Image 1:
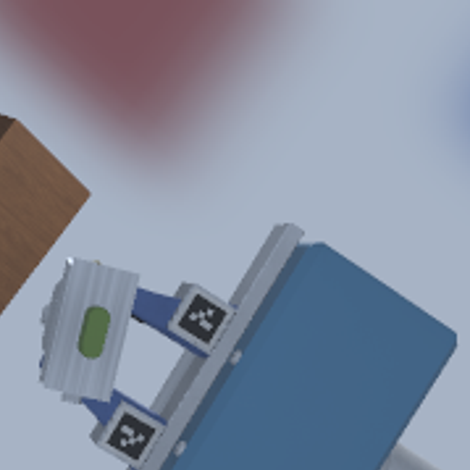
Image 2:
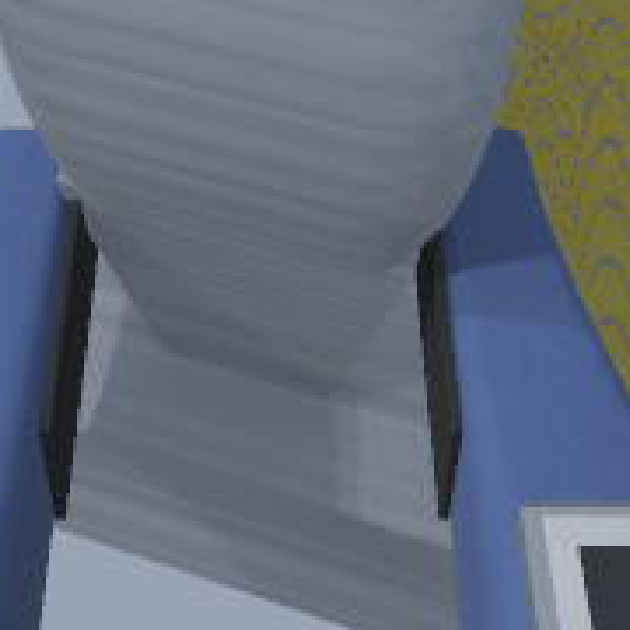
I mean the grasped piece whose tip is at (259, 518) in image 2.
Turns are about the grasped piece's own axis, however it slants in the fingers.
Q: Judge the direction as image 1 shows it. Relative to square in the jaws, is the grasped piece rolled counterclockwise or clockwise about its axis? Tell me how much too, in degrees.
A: 18° counterclockwise
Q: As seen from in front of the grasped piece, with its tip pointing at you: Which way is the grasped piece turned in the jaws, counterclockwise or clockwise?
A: counterclockwise
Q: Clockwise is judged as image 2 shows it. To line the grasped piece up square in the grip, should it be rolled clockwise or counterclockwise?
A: counterclockwise
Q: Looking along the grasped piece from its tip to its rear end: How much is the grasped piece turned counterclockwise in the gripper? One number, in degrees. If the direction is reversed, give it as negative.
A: 18
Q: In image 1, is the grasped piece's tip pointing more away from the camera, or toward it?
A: toward
